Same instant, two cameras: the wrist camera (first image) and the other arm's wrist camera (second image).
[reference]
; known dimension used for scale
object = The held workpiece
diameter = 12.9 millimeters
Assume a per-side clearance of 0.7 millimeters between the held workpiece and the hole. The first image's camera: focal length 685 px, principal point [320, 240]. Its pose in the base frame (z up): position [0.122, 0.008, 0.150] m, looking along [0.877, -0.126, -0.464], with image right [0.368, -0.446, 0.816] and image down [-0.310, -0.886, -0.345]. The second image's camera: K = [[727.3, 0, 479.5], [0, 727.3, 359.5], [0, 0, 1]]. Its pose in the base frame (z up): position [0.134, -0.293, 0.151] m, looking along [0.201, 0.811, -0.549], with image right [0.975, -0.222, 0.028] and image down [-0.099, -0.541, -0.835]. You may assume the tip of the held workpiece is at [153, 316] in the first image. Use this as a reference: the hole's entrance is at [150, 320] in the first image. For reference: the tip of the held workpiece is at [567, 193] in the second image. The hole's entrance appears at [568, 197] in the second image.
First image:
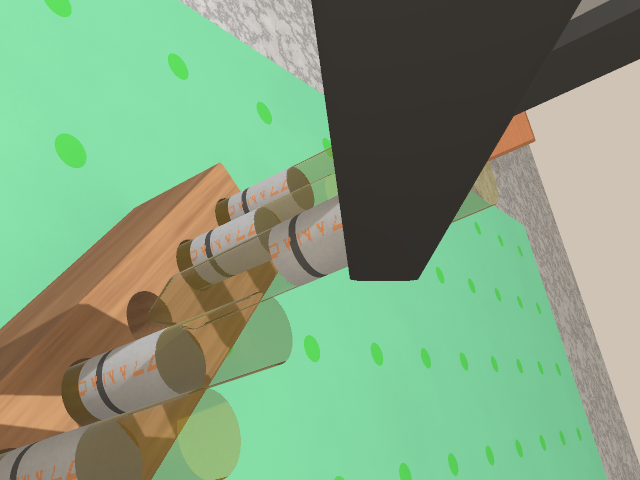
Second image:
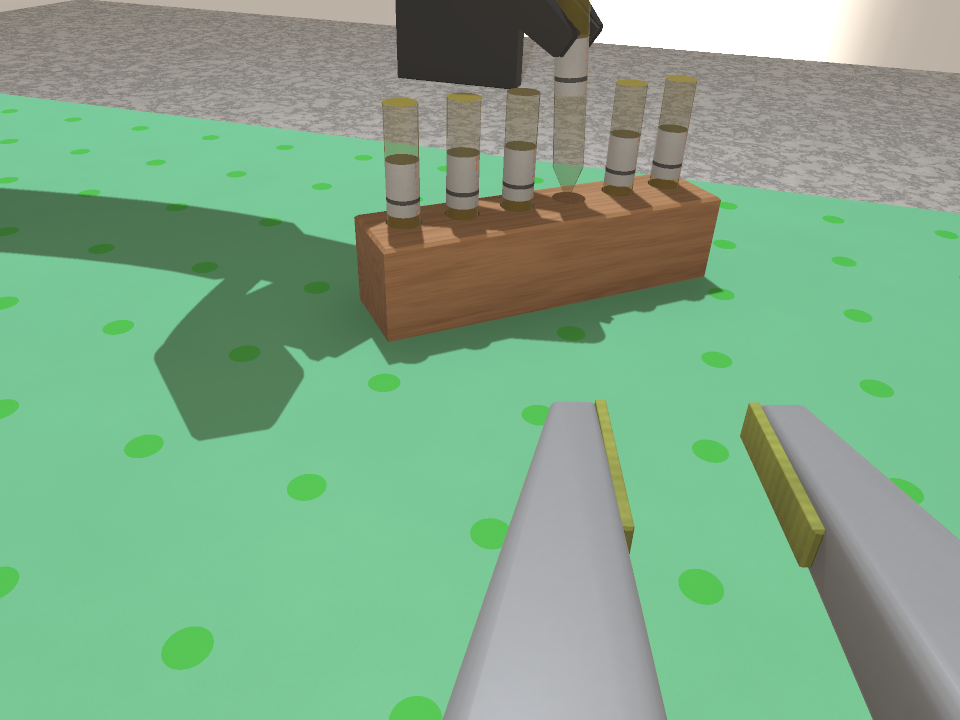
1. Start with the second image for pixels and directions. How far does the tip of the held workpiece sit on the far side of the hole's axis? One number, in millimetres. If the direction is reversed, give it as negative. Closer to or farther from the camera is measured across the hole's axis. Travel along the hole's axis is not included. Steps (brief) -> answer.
The second image: leading end at [567, 193], hole at [568, 197]
The first image: leading end at [153, 316], hole at [150, 320]
Let g be the gap along the axis, d the offset away from the second image's camera, and s the offset to the right in the second image
s ≈ -0.8 mm
In the second image it looks 1.9 mm out along the axis: 0.94 g + 0.35 d = 1.9
In the first image it looks -0.6 mm across the axis (down is positive): -0.98 d + 0.2 s = -0.6
Solving: g = 1.9 mm, d = 0.4 mm
Answer: 0.4
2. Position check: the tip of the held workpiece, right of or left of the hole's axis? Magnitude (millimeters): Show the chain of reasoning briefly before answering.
Leading end at [567, 193], hole at [568, 197]
Gap along the axis ≈ 1.8 mm
Pushed straight in, it lands at [566, 197]
Its miss has a component of 1.9 px left
Scale that way ≈ 2.34 px/mm
Offset = 1.9 / 2.34 = 0.8 mm
Answer: Left, 0.8 mm
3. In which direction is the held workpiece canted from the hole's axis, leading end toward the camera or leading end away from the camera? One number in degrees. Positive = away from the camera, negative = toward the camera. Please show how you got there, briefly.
If it were straight, the held workpiece would be seen about 70° from end-on
It's seen about 70° from end-on
Its back end leans 70 - 70 = 0°
Answer: 0
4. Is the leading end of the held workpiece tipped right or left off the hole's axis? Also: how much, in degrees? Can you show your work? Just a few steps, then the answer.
Leading end at [567, 193]
50 mm back along its center line: [571, 69]
If it were straight, that would be at [579, 70]
The difference has a component of 8.2 px left
At about 2.57 px/mm, that's 8.2 / 2.57 = 3.2 mm
Its back end leans asin(3.2 / 50) = 4° that way, so its leading end points right
Answer: Right, 4°
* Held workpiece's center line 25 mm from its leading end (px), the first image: [231, 281]
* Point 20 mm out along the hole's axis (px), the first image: [215, 293]
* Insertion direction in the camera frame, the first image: [-0.82, 0.35, 0.46]
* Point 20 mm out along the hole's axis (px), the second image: [573, 151]
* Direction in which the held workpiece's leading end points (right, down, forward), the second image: [0.03, 0.84, 0.54]
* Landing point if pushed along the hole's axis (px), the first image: [147, 318]
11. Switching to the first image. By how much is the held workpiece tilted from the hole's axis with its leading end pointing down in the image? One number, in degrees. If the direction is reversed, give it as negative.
1
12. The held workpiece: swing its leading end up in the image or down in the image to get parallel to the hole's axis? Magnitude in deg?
Up, 1°
